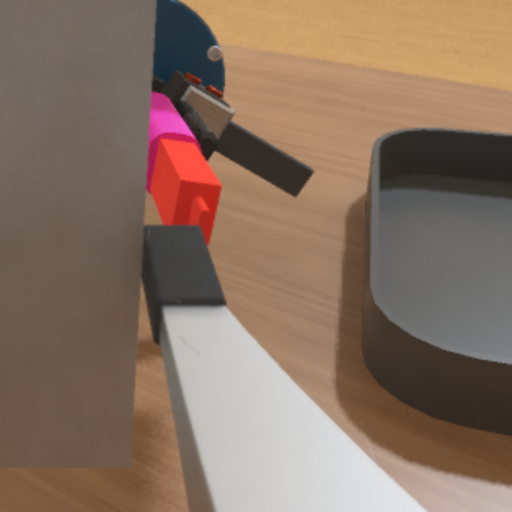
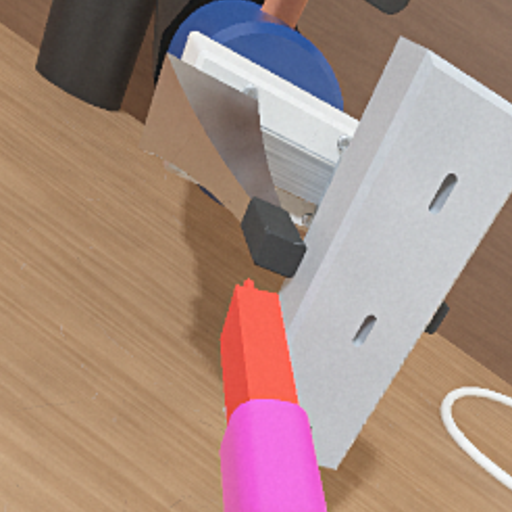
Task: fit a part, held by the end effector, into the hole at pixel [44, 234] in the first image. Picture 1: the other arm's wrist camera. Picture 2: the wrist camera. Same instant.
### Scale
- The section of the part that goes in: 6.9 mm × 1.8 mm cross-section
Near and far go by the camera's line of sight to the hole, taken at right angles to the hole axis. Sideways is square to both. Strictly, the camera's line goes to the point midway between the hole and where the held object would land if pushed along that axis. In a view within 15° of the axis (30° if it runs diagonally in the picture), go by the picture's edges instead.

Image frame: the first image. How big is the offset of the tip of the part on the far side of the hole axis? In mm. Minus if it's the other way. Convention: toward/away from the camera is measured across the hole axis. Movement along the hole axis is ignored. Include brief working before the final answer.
The first image: tip at (202, 227), hole at (44, 234)
The second image: tip at (245, 294), hole at (364, 330)
Let g be the gap along the axis, d the offset away from the first image's camera, and s the offset to the right in the first image
s ≈ 27.5 mm
In the first image it looks 1.5 mm out along the axis: 0.5 g - 0.85 d + 0.17 s = 1.5
In the second image it looks -17.4 mm out along the axis: 0.56 g + 0.34 d - 0.76 s = -17.4
Solving: g = 2.9 mm, d = 5.5 mm
Answer: 5.5

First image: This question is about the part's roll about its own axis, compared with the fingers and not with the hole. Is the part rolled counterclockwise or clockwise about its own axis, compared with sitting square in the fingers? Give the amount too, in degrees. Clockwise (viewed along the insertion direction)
clockwise, 22°

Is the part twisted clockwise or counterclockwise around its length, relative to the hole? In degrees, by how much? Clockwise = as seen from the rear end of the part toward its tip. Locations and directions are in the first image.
counterclockwise, 9°

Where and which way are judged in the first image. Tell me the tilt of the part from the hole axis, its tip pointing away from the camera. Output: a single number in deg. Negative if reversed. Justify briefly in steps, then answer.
Tip at (202, 227)
50 mm back along its center line: (164, 151)
If it were straight, that would be at (165, 120)
The difference has a component of 29.1 px farther from the camera
At about 3.89 px/mm, that's 29.1 / 3.89 = 7.5 mm
Its rear end leans asin(7.5 / 50) = 9° that way, so its tip points closer to the camera
Answer: -9
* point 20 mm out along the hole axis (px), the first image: (45, 183)
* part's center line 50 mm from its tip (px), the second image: (272, 500)
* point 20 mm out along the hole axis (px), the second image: (393, 382)
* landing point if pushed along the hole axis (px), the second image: (243, 286)
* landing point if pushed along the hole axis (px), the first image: (205, 236)
